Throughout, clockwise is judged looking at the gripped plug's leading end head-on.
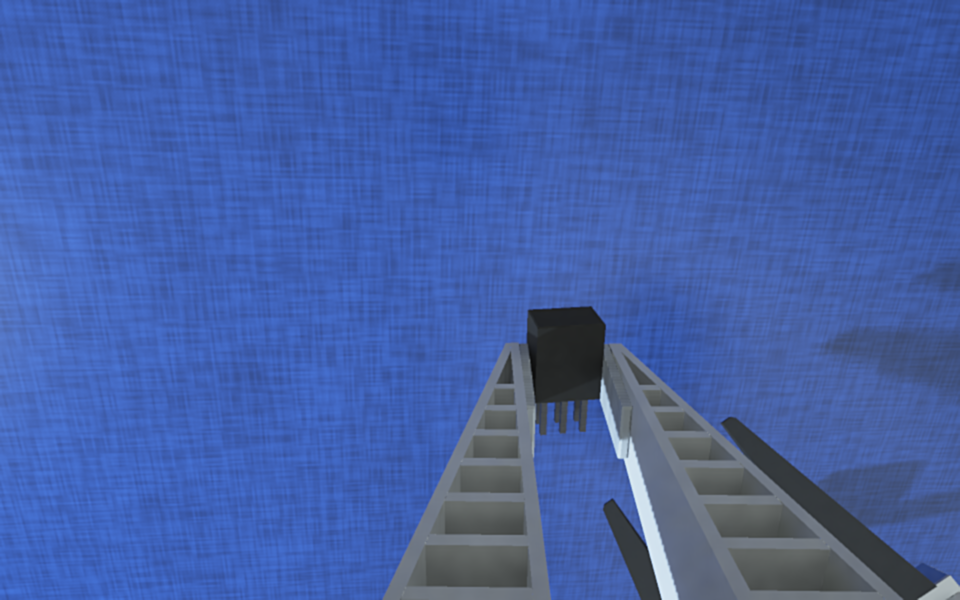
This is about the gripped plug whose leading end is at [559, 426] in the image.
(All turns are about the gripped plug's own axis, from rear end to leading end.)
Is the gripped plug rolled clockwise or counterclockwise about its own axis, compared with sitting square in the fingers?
Clockwise
